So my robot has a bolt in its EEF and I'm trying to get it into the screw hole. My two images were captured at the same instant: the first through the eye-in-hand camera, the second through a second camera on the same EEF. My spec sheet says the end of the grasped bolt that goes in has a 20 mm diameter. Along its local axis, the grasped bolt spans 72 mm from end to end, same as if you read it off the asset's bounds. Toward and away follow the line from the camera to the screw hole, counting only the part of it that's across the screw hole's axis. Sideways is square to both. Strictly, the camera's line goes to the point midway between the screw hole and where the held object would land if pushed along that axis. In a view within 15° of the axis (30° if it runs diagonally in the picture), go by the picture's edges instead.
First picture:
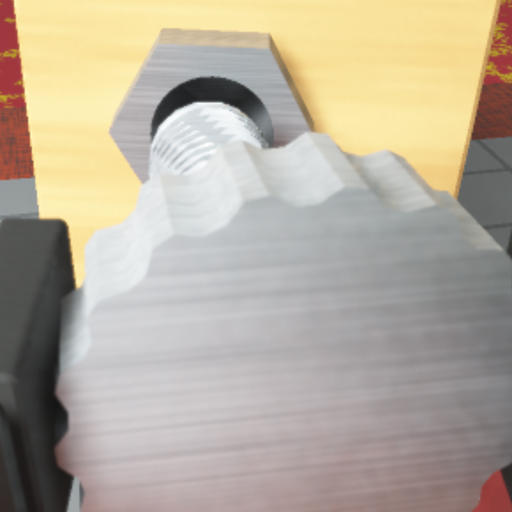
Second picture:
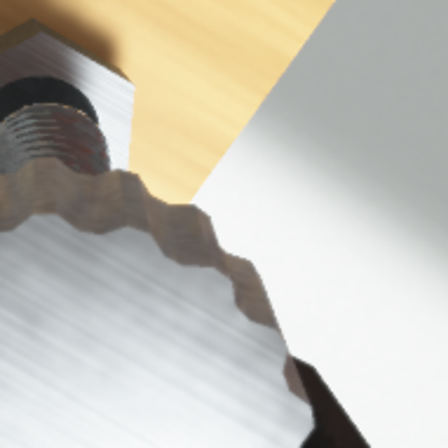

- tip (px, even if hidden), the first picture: [207, 158]
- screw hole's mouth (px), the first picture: [212, 137]
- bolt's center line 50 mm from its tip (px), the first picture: [264, 309]
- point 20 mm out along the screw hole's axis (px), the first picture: [205, 191]
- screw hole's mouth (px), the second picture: [35, 138]
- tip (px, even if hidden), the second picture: [48, 160]
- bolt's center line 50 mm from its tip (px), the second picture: [49, 327]
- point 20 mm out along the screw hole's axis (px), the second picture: [62, 190]
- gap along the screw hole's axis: 0.0086 m
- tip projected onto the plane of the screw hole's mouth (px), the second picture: [37, 139]
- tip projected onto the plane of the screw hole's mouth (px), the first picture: [209, 137]

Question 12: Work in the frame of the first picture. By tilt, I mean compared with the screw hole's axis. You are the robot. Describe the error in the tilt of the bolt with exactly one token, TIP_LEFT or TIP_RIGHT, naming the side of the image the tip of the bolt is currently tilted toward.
TIP_LEFT

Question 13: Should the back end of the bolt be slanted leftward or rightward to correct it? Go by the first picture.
It should be slanted leftward.

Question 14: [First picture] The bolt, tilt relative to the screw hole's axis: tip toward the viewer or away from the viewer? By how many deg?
away, 6.5 deg

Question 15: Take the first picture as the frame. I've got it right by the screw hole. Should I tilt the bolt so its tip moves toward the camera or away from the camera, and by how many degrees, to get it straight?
Tip toward the camera, 6.5°

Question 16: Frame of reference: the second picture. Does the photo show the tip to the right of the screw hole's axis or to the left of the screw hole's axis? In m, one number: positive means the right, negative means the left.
0.0002

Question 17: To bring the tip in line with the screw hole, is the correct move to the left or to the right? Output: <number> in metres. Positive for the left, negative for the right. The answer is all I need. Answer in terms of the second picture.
0.0002

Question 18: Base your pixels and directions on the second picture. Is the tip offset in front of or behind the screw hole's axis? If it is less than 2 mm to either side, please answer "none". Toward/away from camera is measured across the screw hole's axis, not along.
none

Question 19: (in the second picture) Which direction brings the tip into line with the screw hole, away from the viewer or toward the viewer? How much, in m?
toward, 0.0003 m
